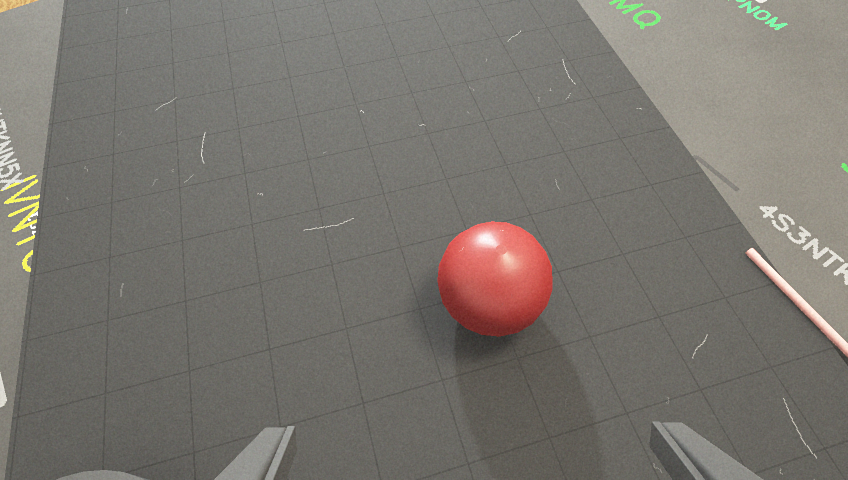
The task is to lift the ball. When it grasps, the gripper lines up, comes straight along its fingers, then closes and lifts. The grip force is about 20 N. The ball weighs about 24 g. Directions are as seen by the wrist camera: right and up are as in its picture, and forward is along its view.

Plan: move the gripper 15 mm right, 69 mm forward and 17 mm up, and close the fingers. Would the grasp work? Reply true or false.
false

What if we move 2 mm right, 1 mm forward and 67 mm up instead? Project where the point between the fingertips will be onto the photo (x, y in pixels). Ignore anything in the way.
(481, 110)
